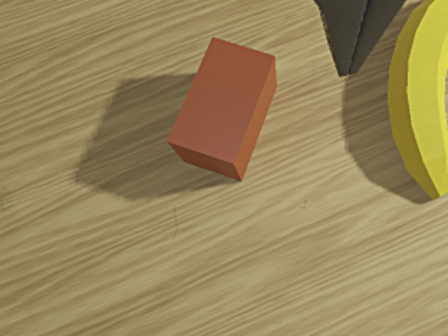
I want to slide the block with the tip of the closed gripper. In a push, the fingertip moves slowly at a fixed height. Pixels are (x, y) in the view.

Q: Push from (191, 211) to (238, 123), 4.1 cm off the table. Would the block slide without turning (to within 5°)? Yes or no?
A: No
